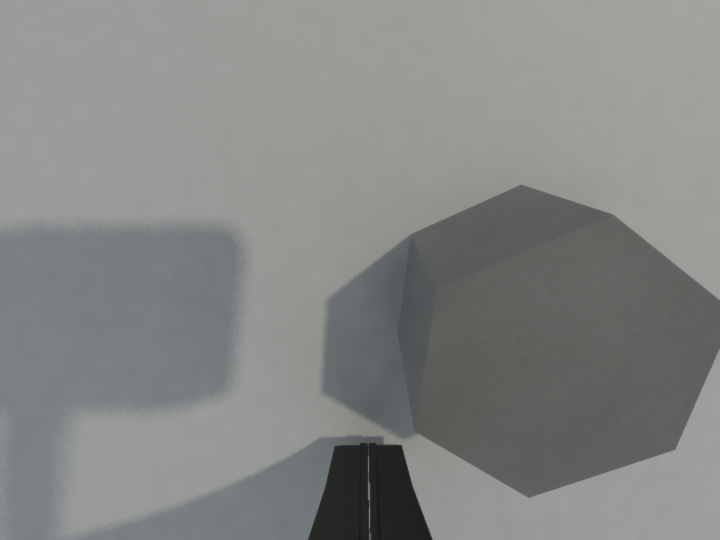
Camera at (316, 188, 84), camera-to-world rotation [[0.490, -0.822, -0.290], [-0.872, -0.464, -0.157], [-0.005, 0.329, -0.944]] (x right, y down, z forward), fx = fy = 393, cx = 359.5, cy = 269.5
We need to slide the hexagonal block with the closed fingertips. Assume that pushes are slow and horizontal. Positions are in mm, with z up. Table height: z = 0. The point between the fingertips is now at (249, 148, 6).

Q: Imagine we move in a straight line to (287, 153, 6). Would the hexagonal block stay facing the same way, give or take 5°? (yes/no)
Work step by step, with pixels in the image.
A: The push goes from (368, 457) to (433, 332).
In the image, it goes mostly up.
The center of mass is at (524, 327). Projected to the push's height, it's at (506, 304).
The push's line passes left of the center of mass.
Pushing up, left of the center of mass, turns it clockwise.
Answer: no

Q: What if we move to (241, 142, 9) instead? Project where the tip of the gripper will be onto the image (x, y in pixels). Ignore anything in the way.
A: (375, 500)
